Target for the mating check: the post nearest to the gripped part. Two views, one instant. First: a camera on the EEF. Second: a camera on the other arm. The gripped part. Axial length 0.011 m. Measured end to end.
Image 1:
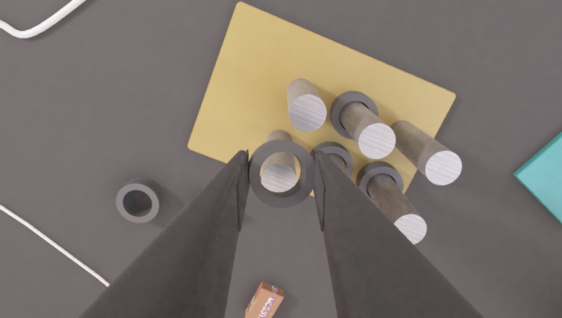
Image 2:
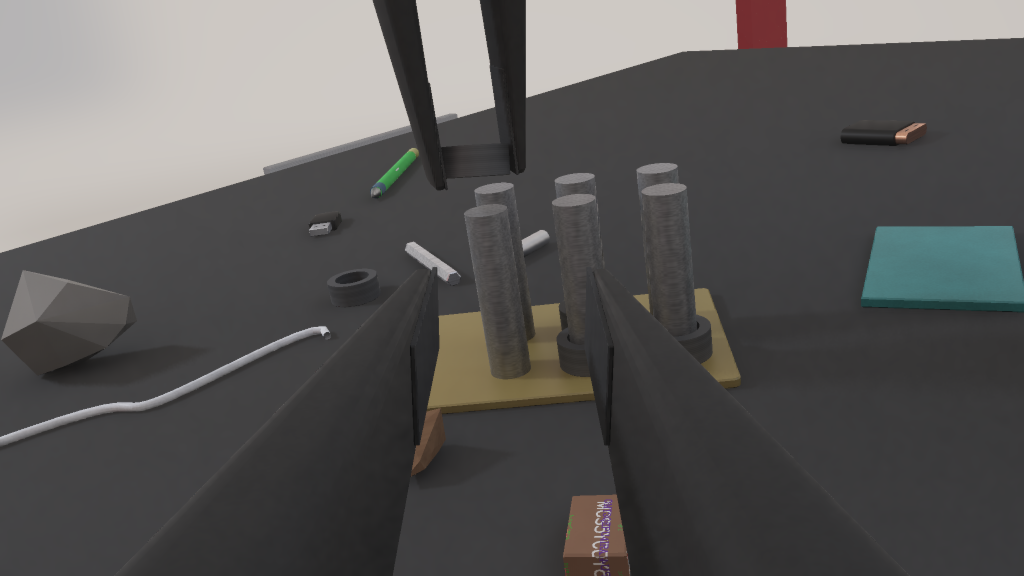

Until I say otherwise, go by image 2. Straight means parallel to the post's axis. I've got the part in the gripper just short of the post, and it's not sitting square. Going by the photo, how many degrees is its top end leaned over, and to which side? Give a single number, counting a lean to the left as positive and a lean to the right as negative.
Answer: -5°

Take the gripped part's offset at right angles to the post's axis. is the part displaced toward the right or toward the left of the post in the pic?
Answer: toward the left

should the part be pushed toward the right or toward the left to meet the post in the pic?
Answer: toward the right

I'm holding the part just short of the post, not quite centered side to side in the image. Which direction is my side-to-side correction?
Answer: Rightward.

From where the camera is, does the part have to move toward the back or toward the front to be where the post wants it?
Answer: front

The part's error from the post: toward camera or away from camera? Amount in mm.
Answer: Away from camera, 7.8 mm.

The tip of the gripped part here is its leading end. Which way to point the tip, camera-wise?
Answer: Away from the camera.

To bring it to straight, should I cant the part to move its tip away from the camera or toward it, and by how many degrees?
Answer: Tip away from the camera, 13°

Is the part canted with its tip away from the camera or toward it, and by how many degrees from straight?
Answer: Tip toward the camera, 13°
